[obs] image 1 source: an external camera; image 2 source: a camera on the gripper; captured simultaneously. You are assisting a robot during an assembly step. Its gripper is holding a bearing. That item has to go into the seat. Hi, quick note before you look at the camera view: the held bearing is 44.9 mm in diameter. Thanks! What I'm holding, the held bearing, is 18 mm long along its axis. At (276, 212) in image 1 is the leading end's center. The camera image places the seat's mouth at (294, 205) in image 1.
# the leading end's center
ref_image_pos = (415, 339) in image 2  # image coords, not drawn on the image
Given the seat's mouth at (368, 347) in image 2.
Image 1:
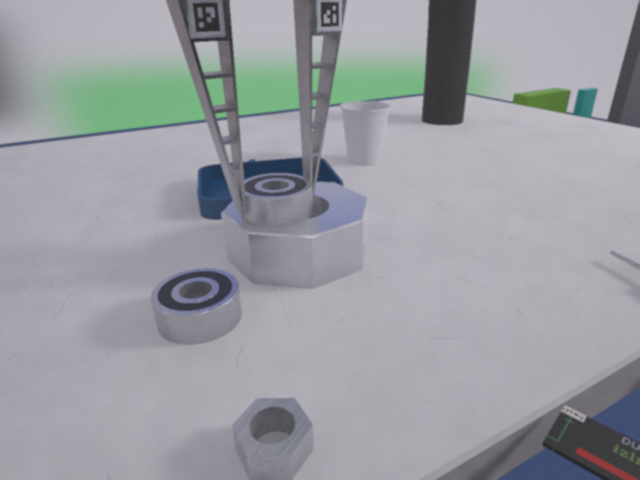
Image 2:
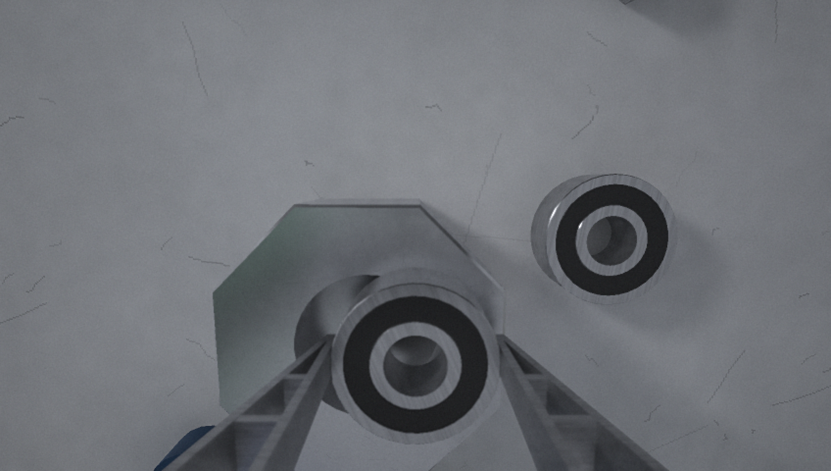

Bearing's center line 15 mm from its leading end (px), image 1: (275, 189)

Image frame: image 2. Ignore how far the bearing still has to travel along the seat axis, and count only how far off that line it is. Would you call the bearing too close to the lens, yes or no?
Yes

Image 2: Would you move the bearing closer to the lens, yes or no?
No

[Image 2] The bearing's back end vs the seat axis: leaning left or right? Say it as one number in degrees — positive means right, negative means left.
0

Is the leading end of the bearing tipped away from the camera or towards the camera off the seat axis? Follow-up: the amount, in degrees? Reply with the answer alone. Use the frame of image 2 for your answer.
0°
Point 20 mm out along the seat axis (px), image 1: (292, 176)
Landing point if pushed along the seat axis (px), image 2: (415, 339)
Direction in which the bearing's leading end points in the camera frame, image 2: [0.00, -0.14, 0.99]
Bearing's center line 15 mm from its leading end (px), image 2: (415, 361)
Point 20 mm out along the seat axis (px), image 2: (359, 379)
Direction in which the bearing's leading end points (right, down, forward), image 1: [0.01, 0.89, 0.46]

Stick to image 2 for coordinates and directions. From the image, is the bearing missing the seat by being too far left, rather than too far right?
No

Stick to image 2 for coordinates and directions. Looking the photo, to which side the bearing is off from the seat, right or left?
Right
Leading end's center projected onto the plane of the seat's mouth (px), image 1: (276, 212)
